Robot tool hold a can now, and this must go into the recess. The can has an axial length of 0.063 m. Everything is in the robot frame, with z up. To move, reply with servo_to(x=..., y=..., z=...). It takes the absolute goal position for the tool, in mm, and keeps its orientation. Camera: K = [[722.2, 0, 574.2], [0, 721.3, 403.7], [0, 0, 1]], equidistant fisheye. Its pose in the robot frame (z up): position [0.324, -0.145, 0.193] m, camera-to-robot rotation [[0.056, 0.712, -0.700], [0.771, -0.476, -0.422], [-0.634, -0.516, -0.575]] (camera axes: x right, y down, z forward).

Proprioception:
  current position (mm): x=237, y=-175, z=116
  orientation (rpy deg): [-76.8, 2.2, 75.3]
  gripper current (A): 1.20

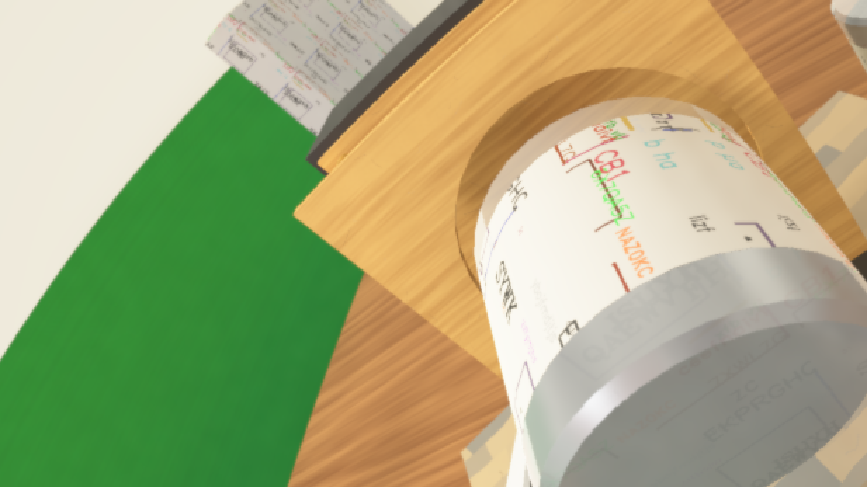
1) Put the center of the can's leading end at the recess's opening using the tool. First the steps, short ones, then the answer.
Now at x=237, y=-175, z=116
Move by x=-8, y=-2, z=-2
x: 237 - 8 = 229
y: -175 - 2 = -177
z: 116 - 2 = 114
Final answer: servo_to(x=229, y=-177, z=114)
